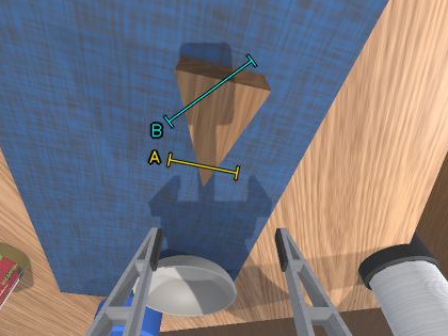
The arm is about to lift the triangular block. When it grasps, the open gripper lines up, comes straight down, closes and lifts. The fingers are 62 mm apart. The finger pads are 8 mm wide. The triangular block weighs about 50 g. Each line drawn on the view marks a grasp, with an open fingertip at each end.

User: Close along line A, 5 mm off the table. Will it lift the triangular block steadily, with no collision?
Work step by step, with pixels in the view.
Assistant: Open fingertips: (169, 159) and (236, 172)
Way in: clear.
The fingers overlap it by 29 mm from their tips.
Width at the pads: 2 mm
Once gripped, the pads press on it about 20° from head-on.
Weight: about 50 g
Center of mass: (216, 113), 52 mm horizontally from the middle of where it's gripped
The pads can hold that.
Answer: Yes
